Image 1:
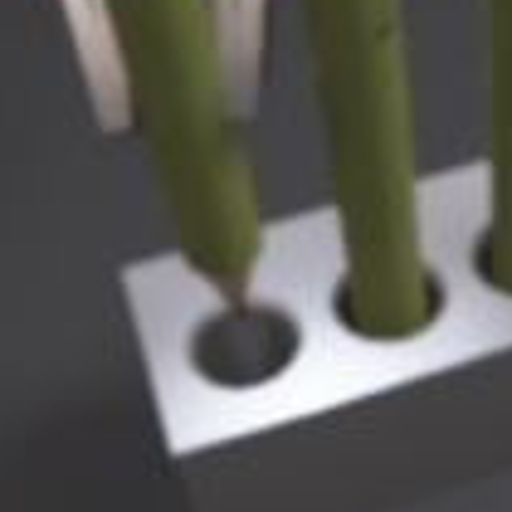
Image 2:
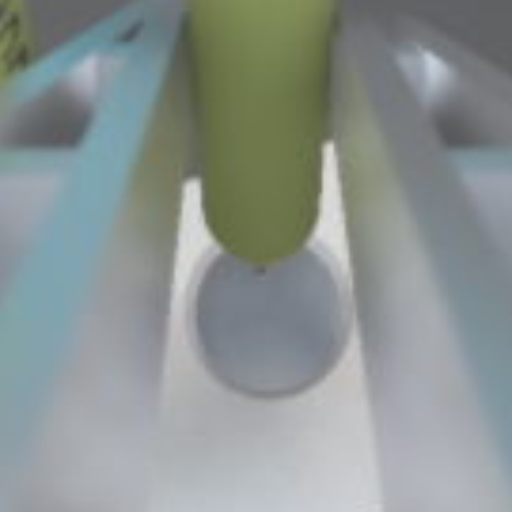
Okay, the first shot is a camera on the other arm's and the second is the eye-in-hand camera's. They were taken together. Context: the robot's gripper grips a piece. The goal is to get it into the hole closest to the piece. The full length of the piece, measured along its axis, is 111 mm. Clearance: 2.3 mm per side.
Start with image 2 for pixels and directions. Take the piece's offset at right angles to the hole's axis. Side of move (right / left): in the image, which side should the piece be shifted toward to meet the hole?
Right
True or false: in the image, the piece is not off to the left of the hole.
False
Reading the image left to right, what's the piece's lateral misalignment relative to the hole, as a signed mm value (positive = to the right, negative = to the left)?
-0.7 mm
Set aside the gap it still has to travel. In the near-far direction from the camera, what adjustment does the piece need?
Move it nearer the camera.
